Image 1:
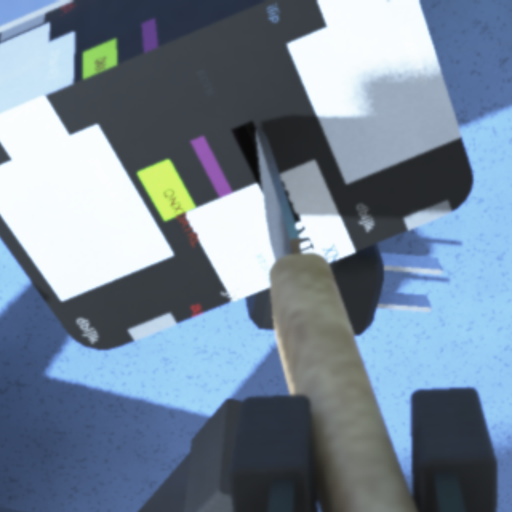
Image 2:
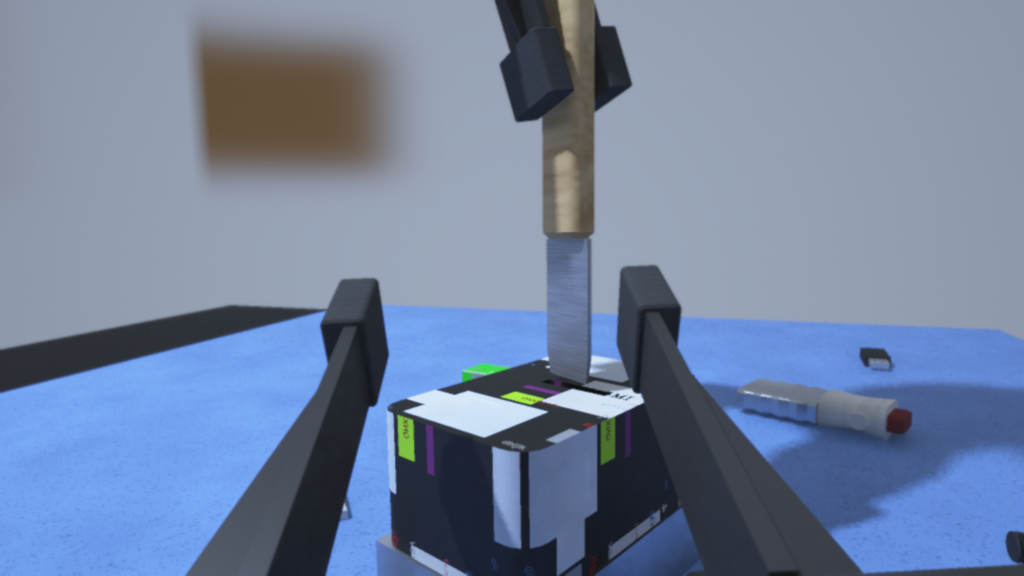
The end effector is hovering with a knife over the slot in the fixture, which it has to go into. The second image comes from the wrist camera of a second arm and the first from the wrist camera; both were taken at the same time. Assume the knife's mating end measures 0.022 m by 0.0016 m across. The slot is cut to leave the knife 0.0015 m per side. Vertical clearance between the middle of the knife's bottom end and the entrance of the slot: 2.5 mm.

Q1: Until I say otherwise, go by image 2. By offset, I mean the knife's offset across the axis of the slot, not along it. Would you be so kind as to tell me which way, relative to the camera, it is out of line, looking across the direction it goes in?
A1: Away from the camera
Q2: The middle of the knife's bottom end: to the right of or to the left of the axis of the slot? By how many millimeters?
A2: left, 2.3 mm
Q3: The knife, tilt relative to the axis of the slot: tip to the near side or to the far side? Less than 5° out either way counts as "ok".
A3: ok
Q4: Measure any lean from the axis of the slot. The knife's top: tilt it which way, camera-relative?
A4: Toward the camera.
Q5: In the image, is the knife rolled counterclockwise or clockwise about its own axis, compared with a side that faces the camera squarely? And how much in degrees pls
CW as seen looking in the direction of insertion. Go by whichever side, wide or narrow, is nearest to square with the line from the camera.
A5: counterclockwise, 35°
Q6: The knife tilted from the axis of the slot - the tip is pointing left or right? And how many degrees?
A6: 0°
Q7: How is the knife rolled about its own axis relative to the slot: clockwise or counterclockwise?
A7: clockwise
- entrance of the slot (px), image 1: [266, 177]
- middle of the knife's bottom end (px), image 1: [262, 172]
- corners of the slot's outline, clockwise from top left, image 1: [230, 129], [252, 120], [300, 222], [280, 230]
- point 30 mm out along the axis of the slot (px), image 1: [286, 260]
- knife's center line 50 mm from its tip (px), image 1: [305, 314]
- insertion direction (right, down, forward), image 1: [-0.19, -0.65, 0.74]
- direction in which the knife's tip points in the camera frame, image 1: [-0.22, -0.62, 0.75]
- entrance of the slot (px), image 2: [575, 387]
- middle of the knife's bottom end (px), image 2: [568, 378]
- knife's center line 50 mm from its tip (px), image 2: [567, 221]
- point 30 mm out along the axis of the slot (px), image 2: [575, 293]
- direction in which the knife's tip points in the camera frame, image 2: [0.01, 1.00, 0.06]
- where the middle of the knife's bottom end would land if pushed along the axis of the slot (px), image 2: [568, 385]
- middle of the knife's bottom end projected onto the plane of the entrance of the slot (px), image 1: [261, 166]
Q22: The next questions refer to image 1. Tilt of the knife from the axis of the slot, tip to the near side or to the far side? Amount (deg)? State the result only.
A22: far side, 2°
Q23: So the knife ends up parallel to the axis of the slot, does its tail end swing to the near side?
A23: no
